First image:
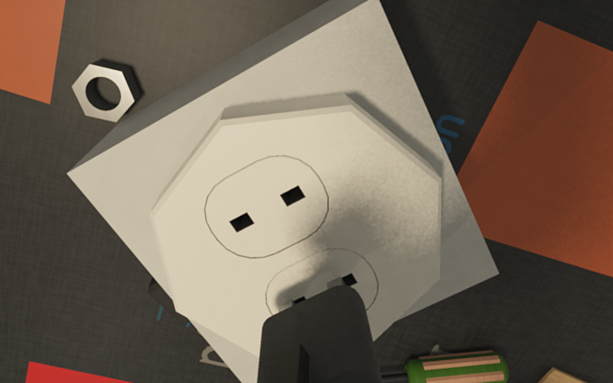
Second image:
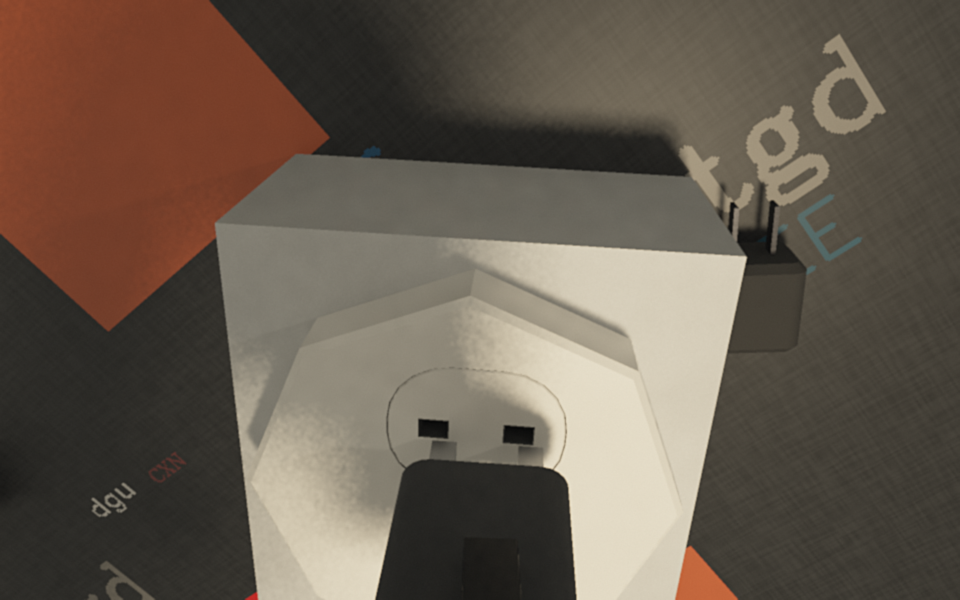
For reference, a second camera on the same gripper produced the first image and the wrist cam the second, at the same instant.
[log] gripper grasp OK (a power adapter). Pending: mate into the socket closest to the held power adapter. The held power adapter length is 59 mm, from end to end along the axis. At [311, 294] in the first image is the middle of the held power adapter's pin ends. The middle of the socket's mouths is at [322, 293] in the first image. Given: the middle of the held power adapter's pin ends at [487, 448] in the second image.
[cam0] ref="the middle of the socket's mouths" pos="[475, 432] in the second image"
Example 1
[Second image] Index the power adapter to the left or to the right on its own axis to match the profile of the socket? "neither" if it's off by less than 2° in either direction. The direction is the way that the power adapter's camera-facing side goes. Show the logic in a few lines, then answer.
Across its tip, its midline runs from [432, 445] to [542, 452]
Matched to the socket, that would run from [432, 445] to [542, 452]
So it's rolled about 0°
=> neither
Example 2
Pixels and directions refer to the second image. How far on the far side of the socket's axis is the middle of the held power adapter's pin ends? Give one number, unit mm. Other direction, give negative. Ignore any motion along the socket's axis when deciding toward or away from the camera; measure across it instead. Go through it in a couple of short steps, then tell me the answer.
The second image: tip at [487, 448], socket at [475, 432]
The first image: tip at [311, 294], socket at [322, 293]
Let g be the gap along the axis, d the offset away from the second image's camera, and s the offset to the right in the second image
s ≈ 3.4 mm
In the second image it looks 3.9 mm out along the axis: 0.58 g + 0.82 d - 0.01 s = 3.9
In the first image it looks -0.4 mm out along the axis: 0.6 g - 0.76 d + 0.25 s = -0.4
Solving: g = 2.1 mm, d = 3.3 mm
=> +3.3
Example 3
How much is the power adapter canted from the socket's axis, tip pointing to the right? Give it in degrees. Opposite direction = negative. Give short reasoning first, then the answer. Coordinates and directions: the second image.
Tip at [487, 448]
20 mm back along its center line: [483, 504]
If it were straight, that would be at [482, 500]
The difference has a component of 1.5 px to the right
At about 4.3 px/mm, that's 1.5 / 4.3 = 0.3 mm
Its rear end leans asin(0.3 / 20) = 1° that way, so its tip points to the left
=> -1
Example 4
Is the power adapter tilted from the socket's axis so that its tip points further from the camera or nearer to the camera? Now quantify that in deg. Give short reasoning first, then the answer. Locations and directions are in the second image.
If it were straight, the power adapter would be seen about 37° from end-on
It's seen about 39° from end-on
Its rear end leans 39 - 37 = 2° further from the camera, so its tip points nearer to the camera
=> nearer, 2°
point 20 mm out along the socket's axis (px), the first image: [327, 326]
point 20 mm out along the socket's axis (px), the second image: [469, 482]
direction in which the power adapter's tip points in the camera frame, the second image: [0.05, -0.47, 0.88]
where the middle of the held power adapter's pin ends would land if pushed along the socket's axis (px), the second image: [487, 443]
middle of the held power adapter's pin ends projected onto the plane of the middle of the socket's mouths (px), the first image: [311, 290]
